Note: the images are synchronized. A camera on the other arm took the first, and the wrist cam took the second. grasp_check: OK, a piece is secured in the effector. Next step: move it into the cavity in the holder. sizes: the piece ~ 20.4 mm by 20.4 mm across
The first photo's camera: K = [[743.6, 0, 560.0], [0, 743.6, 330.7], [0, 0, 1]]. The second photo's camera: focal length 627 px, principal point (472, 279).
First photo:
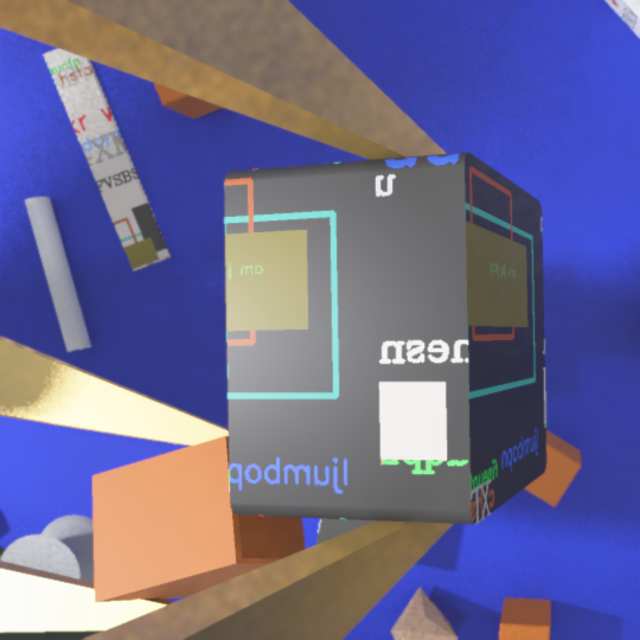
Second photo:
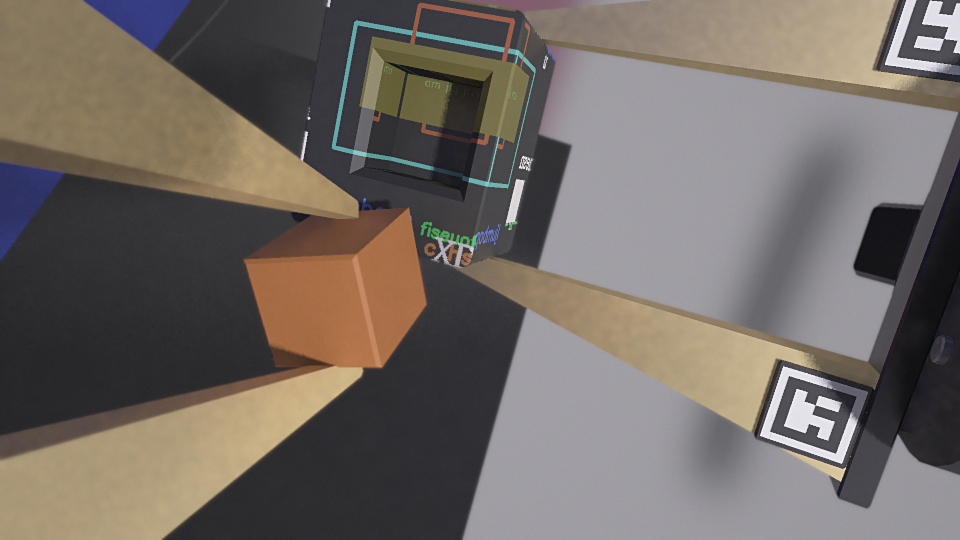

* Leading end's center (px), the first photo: (271, 501)
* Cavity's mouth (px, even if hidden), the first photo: (291, 337)
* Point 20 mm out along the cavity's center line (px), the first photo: (188, 339)
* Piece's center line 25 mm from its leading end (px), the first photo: (141, 539)
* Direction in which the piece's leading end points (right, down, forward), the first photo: [0.95, -0.29, -0.12]
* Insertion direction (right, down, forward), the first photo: [0.97, -0.02, -0.22]
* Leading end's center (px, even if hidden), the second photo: (371, 258)
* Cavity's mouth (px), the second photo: (418, 124)
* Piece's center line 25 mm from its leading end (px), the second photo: (314, 313)
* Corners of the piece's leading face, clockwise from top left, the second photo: (318, 215), (407, 209), (424, 300), (339, 302)
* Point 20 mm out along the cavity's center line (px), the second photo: (375, 110)
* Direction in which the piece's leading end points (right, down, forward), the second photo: [0.24, -0.40, 0.89]
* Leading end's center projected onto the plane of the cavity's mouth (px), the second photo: (383, 256)
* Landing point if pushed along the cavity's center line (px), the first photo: (300, 502)

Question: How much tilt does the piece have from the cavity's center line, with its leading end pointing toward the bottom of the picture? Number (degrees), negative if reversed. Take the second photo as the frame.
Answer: -16

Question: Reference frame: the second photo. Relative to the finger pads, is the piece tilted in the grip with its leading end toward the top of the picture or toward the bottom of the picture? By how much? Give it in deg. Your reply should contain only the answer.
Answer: Up, 23°

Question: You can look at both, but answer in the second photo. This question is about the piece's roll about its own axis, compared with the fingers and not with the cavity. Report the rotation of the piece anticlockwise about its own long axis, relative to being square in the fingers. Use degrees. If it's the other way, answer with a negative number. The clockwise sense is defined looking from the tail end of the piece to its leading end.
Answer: 0

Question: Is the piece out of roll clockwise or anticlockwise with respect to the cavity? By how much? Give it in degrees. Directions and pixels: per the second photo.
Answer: Anticlockwise, 17°

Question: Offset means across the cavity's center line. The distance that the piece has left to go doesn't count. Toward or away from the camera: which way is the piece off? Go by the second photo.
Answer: Away from the camera

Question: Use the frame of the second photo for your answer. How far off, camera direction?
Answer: 7.2 mm too far from the camera.

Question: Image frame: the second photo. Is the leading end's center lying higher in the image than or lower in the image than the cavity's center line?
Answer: Lower

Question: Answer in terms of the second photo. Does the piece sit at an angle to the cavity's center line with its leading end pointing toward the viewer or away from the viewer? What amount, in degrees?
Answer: Away, 2°

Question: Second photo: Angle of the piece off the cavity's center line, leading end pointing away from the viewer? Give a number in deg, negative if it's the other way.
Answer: 2

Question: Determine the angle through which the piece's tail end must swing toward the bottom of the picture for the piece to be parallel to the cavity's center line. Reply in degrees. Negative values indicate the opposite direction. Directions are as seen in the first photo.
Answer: -16

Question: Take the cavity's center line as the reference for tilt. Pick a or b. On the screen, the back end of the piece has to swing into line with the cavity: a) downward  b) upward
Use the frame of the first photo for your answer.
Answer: b
